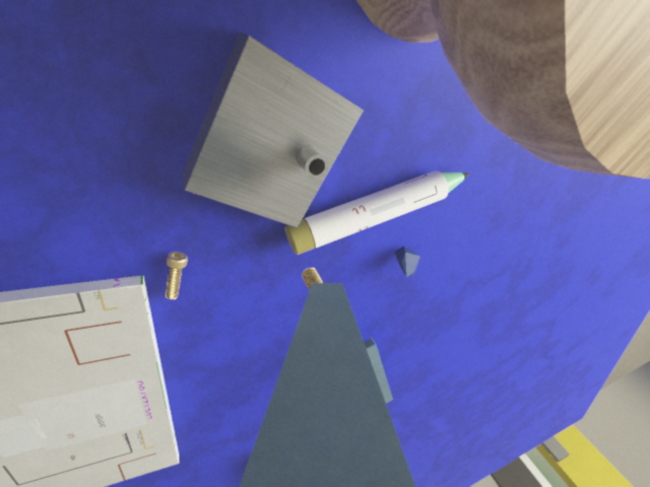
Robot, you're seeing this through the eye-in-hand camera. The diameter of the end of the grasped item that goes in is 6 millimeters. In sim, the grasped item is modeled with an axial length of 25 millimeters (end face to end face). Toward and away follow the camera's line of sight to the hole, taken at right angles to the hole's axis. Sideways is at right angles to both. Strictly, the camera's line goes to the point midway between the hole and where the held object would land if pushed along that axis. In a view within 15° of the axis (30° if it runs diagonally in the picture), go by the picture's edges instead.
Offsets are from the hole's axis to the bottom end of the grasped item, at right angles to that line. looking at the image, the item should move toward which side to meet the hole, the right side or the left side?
the right side
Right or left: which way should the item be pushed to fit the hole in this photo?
It should be pushed to the right.
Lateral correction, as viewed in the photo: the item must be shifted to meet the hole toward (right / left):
Right
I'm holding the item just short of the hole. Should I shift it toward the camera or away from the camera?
I should shift it toward the camera.
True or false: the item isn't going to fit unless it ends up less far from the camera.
True
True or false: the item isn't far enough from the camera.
False
